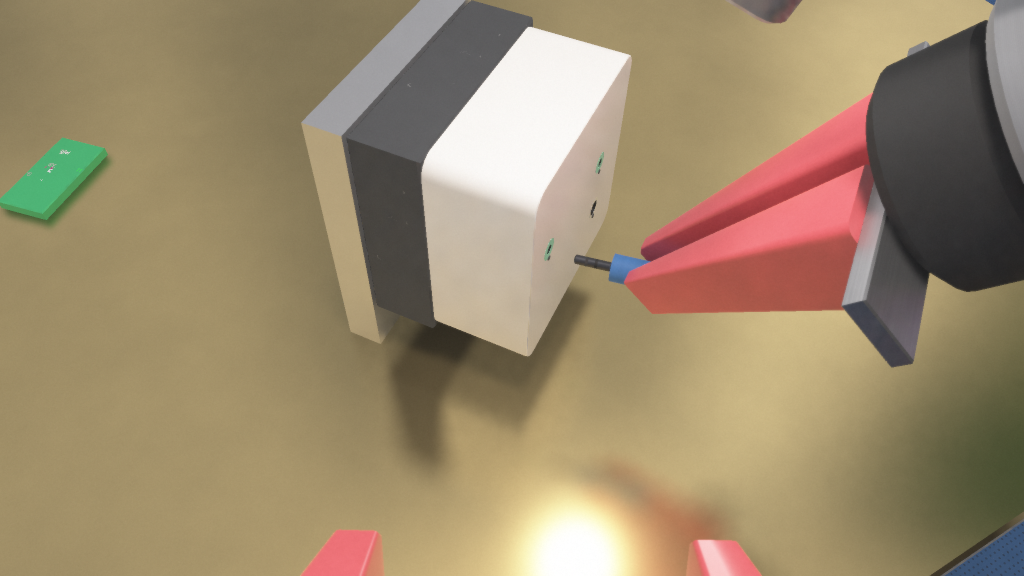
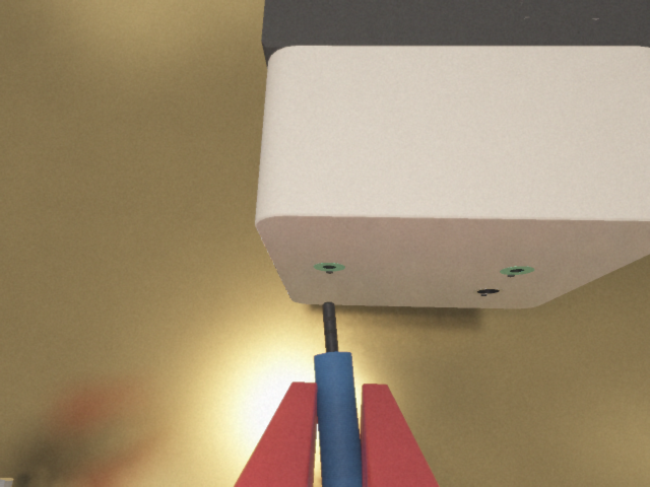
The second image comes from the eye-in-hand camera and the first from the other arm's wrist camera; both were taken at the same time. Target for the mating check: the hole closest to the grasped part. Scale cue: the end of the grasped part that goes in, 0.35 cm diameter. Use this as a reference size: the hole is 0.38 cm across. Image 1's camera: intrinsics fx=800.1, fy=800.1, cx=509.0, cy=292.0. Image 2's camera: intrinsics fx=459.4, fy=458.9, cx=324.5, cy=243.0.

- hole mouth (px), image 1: [549, 249]
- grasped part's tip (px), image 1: [574, 258]
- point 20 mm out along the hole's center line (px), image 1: [600, 267]
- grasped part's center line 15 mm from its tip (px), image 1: [615, 268]
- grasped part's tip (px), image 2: [328, 303]
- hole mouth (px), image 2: [329, 267]
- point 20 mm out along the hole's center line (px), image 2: [327, 339]
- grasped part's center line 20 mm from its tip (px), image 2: [334, 378]
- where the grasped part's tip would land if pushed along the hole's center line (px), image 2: [329, 267]
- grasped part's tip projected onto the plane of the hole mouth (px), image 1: [549, 249]
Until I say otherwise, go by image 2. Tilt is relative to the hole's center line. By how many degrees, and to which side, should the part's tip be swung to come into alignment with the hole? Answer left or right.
6 degrees, right
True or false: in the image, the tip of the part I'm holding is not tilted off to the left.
False
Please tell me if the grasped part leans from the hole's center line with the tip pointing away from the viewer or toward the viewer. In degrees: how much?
3° away
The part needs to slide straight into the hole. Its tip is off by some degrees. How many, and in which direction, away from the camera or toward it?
3 degrees, away from the camera.
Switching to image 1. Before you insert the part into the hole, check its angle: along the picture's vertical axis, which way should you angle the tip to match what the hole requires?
Up
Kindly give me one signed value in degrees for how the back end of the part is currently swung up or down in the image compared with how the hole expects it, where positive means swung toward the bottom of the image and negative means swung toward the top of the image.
-7°
